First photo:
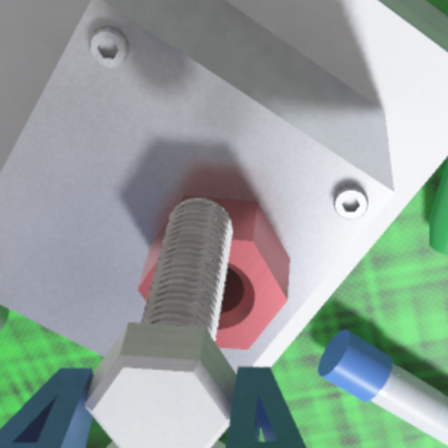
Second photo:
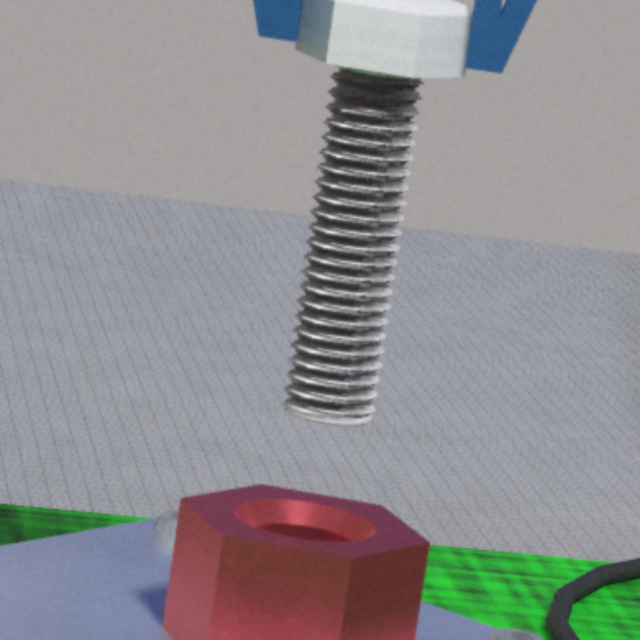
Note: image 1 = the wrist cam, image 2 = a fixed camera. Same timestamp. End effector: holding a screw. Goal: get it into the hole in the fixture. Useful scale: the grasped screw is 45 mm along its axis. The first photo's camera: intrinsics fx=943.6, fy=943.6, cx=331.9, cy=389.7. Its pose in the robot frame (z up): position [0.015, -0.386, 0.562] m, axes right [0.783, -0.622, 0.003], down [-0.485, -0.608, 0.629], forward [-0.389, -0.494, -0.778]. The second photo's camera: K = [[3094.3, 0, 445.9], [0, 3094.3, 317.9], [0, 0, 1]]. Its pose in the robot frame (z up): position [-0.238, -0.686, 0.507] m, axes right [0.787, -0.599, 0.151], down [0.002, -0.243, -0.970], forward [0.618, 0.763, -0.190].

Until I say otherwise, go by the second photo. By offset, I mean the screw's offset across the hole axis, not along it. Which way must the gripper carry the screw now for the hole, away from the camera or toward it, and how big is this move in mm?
Toward the camera, 17.4 mm.

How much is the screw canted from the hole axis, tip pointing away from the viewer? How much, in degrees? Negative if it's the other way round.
0.0

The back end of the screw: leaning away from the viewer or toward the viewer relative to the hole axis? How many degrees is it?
0.0 degrees

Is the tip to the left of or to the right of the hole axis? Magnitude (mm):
Right, 0.7 mm
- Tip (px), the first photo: (200, 225)
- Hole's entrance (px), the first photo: (212, 295)
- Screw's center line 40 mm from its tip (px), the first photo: (166, 387)
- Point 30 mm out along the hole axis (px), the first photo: (193, 407)
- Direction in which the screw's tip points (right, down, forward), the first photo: [0.00, -0.63, 0.78]
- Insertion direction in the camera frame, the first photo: [0.00, -0.63, 0.78]
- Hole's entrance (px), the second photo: (304, 519)
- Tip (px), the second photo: (327, 414)
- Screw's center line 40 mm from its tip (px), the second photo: (382, 42)
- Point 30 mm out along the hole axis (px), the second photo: (348, 230)
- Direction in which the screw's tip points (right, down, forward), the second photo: [-0.15, 0.97, 0.19]
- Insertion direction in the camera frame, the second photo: [-0.15, 0.97, 0.19]
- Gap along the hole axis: 7.1 mm
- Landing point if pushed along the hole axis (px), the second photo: (317, 478)
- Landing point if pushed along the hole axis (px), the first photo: (205, 203)
